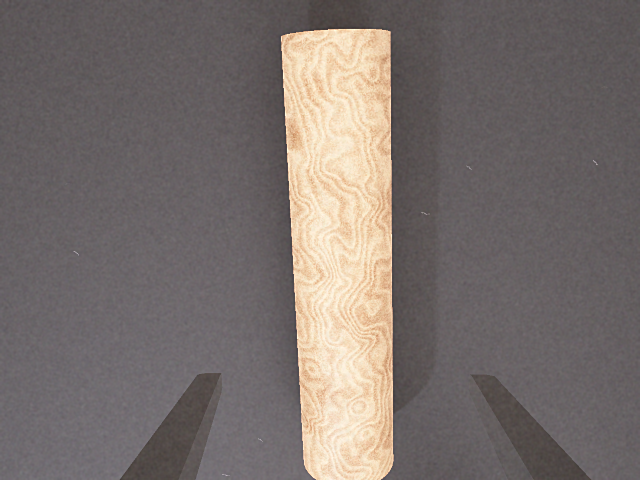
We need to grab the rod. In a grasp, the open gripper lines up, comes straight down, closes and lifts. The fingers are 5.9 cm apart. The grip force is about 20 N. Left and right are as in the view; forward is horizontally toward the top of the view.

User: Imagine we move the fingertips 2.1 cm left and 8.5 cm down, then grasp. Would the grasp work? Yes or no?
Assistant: No

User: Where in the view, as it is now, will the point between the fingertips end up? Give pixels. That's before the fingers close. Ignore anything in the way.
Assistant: (281, 271)

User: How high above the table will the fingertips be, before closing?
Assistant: 2.3 cm

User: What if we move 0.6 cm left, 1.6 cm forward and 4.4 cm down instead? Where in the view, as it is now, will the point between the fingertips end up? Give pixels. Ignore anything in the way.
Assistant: (320, 261)

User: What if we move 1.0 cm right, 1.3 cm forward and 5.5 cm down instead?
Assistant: (369, 261)

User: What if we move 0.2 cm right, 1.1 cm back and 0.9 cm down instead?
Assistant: (350, 402)

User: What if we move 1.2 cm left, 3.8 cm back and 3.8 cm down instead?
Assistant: (302, 429)

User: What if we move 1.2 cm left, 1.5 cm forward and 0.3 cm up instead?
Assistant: (293, 325)

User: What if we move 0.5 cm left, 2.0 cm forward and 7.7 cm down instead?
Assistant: (323, 225)

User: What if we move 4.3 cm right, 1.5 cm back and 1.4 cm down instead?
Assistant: (503, 404)
